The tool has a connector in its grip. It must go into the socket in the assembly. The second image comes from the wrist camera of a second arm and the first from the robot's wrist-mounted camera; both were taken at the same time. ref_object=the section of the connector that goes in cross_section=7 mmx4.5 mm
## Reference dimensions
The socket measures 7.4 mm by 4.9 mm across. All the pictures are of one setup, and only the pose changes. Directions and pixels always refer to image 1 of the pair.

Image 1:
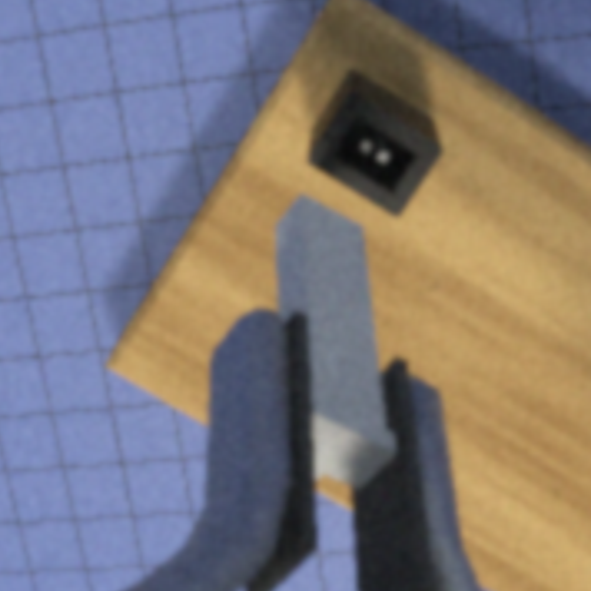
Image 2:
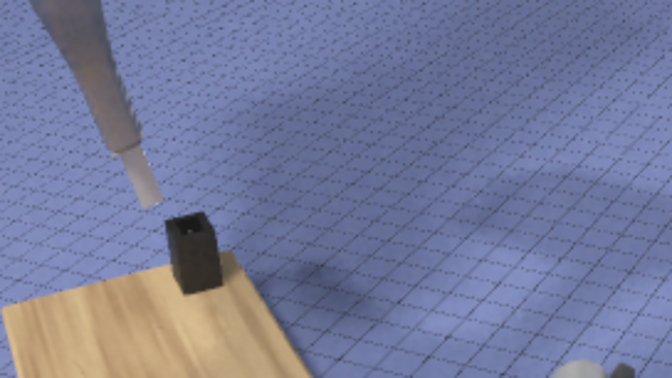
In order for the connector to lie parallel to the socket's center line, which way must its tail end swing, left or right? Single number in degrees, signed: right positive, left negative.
-5

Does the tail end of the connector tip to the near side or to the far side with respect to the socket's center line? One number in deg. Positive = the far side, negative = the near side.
19

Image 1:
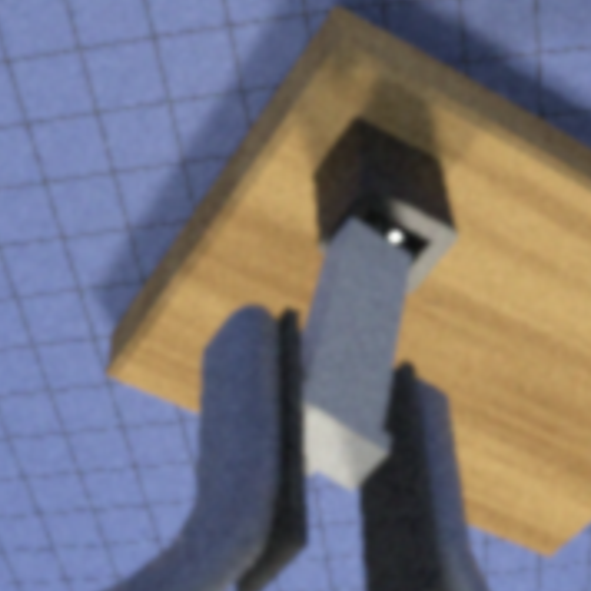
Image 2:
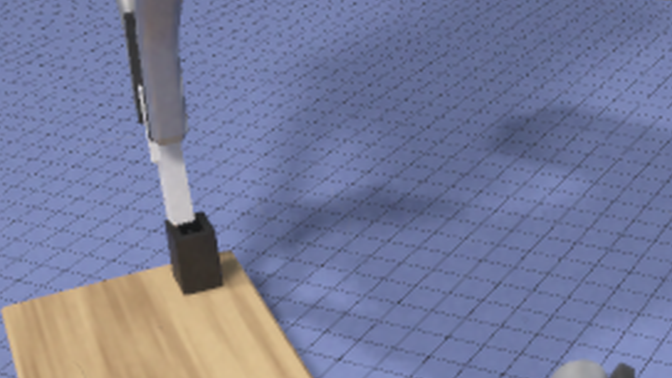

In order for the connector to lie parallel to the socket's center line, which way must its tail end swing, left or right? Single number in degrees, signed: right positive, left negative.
10

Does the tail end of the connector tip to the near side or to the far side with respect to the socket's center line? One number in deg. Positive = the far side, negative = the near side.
-9

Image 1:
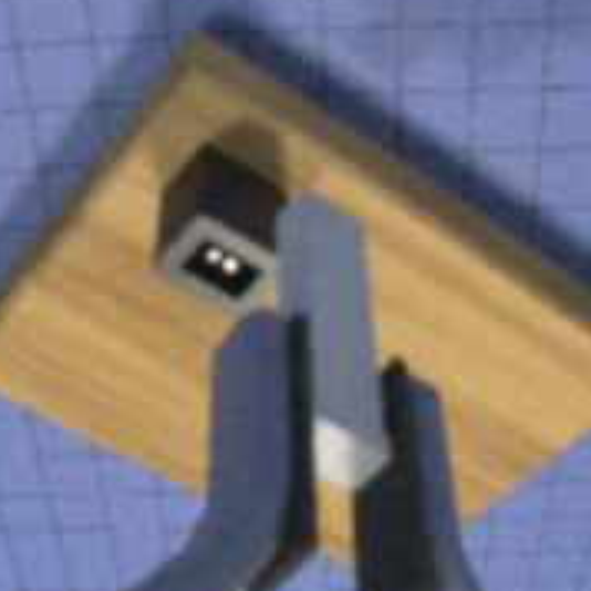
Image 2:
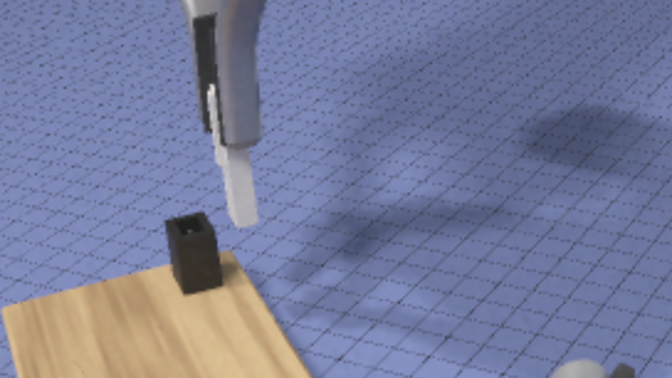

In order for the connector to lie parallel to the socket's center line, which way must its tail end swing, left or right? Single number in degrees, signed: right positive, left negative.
0

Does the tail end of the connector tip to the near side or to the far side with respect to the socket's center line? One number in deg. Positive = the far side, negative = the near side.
1

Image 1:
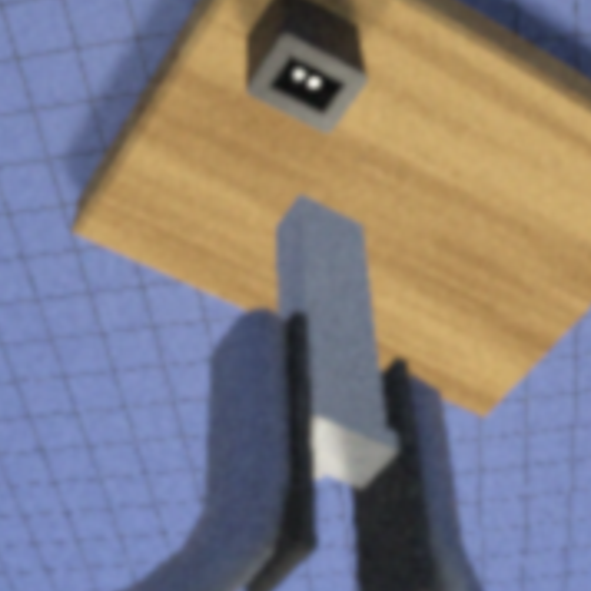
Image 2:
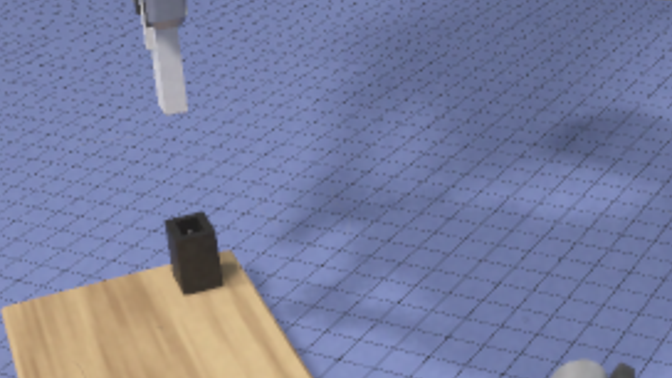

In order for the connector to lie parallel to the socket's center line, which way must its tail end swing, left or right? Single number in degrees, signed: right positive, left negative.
0

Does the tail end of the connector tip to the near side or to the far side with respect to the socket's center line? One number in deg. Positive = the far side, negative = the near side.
0

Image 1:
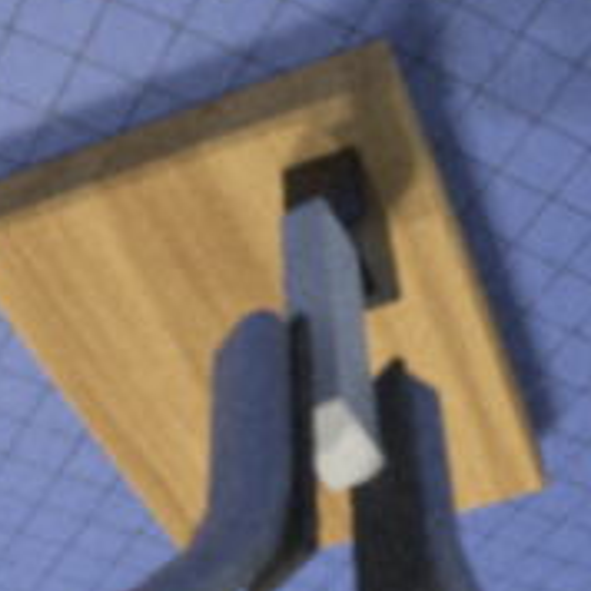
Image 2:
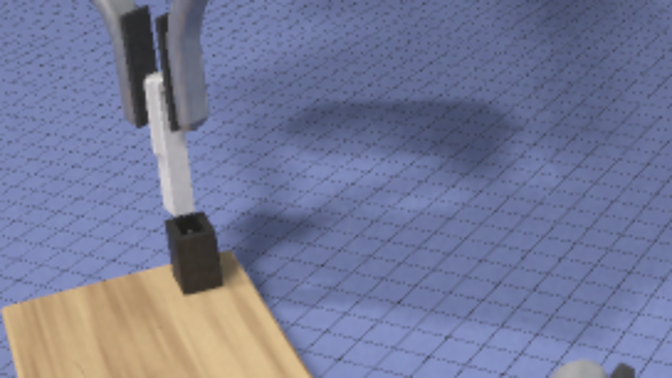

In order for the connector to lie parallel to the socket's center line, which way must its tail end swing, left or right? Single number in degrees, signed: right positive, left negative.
0

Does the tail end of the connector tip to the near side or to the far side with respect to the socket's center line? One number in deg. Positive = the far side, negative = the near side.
-5

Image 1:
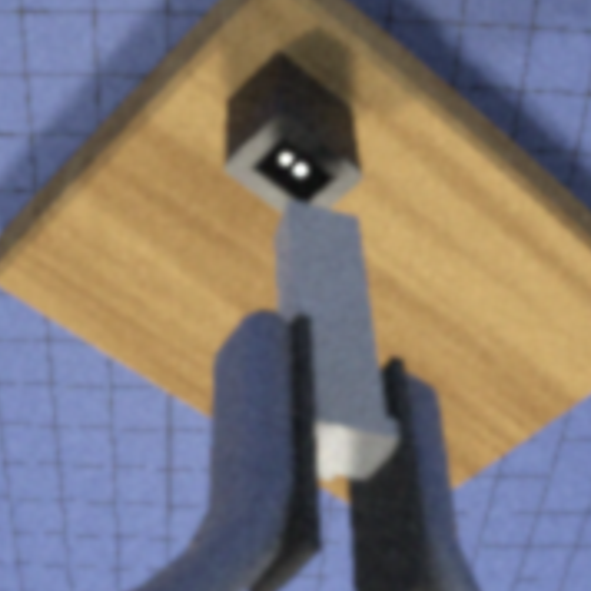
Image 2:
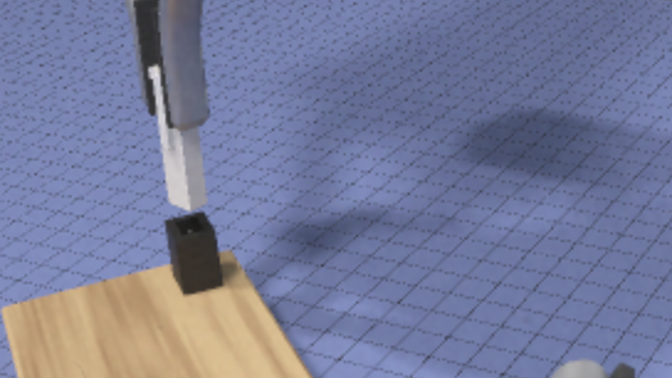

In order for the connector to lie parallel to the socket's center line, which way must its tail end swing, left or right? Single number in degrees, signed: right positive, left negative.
-1

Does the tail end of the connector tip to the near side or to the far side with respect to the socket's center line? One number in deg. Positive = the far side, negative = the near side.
0
